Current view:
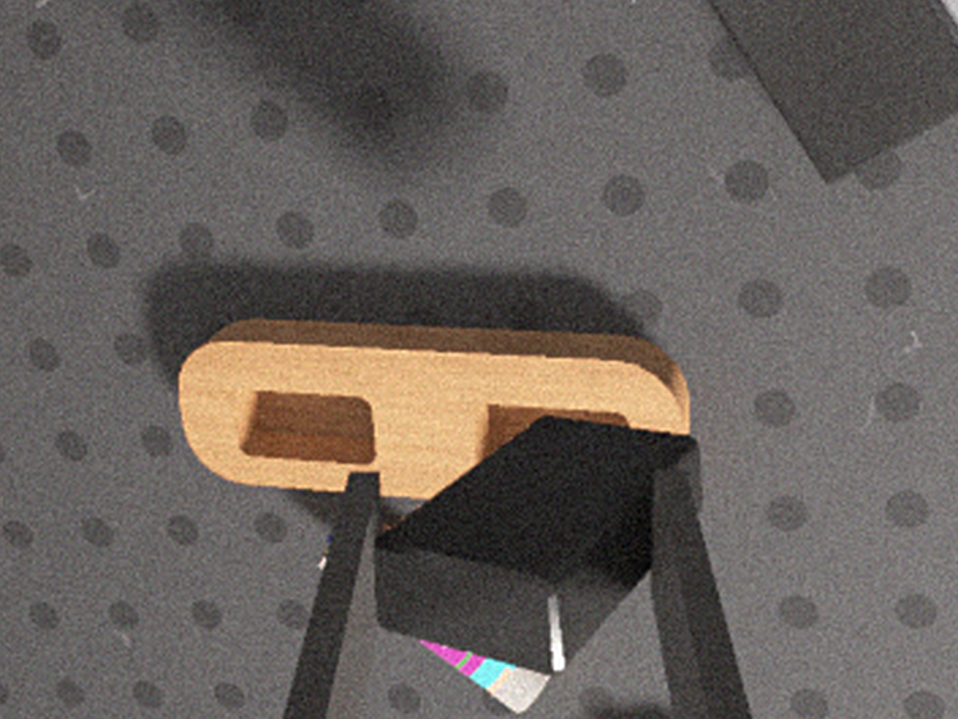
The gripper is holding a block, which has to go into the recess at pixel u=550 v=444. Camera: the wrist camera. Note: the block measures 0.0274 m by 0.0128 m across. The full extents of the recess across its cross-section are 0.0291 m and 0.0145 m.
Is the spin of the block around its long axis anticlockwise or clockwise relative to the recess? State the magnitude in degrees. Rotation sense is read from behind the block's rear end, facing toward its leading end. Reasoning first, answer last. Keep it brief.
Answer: Across its leading end, its midline runs from (616, 427) to (621, 495)
Matched to the recess, that would run from (618, 427) to (619, 495)
So it's rolled about 4° anticlockwise
Final answer: anticlockwise, 4°
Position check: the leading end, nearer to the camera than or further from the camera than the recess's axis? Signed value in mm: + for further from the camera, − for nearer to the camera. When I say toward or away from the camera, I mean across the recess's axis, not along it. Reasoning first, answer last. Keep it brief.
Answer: Leading end at (619, 461), recess at (550, 444)
Gap along the axis ≈ 27.6 mm
Pushed straight in, it lands at (642, 385)
Its miss has a component of 88.2 px nearer to the camera
Scale that way ≈ 4.97 px/mm
Offset = 88.2 / 4.97 = 17.7 mm
Final answer: -17.7
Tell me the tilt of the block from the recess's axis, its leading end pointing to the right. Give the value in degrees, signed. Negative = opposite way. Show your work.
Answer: Leading end at (619, 461)
30 mm back along its center line: (517, 554)
If it were straight, that would be at (584, 575)
The difference has a component of 69.9 px to the left
At about 7.83 px/mm, that's 69.9 / 7.83 = 8.9 mm
Its rear end leans asin(8.9 / 30) = 17° that way, so its leading end points to the right
Final answer: 17
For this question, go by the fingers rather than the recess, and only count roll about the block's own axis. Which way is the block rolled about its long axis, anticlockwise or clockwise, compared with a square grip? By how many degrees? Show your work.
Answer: Across its leading end, its midline runs from (616, 427) to (621, 495)
Square in the fingers, that would run from (620, 427) to (618, 495)
So it's rolled about 6° anticlockwise
Final answer: anticlockwise, 6°
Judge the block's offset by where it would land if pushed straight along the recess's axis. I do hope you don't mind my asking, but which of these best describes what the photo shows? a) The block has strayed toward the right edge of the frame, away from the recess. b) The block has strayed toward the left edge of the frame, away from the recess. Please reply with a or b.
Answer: a
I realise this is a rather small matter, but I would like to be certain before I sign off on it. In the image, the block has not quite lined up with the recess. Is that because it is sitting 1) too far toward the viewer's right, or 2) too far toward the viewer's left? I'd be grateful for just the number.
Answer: 1
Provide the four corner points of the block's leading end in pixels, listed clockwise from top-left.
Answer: (542, 416), (696, 438), (701, 509), (548, 483)
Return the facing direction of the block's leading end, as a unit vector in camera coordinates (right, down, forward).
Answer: [0.51, -0.24, 0.82]
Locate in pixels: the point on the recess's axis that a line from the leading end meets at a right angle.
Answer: (515, 525)
